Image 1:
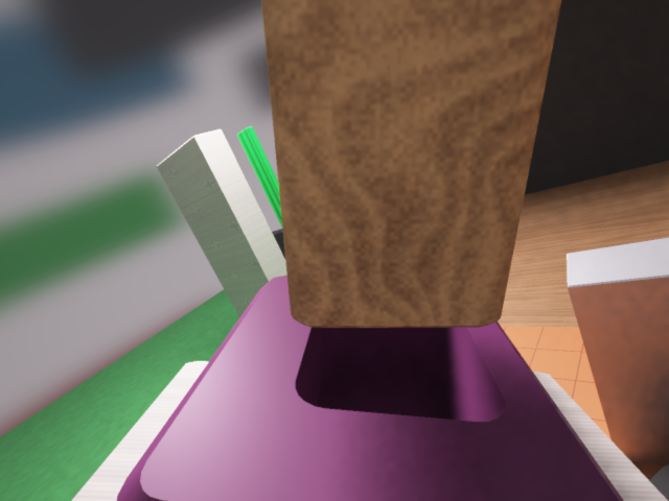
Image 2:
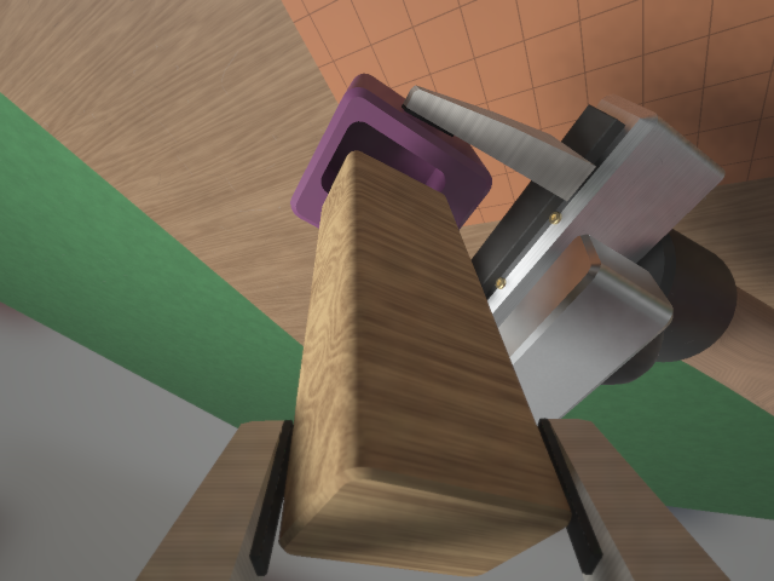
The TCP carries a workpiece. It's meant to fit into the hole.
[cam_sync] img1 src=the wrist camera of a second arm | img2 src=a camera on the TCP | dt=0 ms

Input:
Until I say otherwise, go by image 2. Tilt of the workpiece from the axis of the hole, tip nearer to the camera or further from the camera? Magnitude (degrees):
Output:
Nearer, 5 deg

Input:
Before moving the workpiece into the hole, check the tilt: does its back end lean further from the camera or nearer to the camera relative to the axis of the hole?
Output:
Further

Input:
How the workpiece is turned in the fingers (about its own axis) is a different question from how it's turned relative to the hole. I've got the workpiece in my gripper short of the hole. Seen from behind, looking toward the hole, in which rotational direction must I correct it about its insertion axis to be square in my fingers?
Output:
Counter-clockwise

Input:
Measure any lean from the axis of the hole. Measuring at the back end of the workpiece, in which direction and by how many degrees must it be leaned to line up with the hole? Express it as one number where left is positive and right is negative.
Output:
+4°

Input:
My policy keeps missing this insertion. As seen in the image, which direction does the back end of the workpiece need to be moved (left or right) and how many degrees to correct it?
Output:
Left, 4 degrees

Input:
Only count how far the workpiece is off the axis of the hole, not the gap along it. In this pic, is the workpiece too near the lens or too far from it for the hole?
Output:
Too far

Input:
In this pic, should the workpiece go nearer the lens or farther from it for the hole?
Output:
Nearer

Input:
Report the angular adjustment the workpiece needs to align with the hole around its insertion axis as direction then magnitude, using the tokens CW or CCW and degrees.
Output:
CW 3

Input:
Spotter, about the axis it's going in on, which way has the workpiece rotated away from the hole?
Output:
Counterclockwise
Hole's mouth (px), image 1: [390, 331]
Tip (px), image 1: [382, 263]
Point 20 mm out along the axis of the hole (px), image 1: [401, 206]
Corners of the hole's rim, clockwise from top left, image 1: [324, 283], [447, 290], [518, 425], [288, 405]
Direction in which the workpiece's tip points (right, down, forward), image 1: [0.03, 0.92, 0.40]
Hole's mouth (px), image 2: [383, 182]
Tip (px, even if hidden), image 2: [384, 204]
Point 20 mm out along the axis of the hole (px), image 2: [382, 205]
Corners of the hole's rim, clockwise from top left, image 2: [354, 115], [451, 177], [407, 238], [316, 186]
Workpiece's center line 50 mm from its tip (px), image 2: [398, 318]
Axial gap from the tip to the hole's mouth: 12.0 mm
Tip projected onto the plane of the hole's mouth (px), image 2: [384, 190]
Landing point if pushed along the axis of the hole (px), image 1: [377, 336]
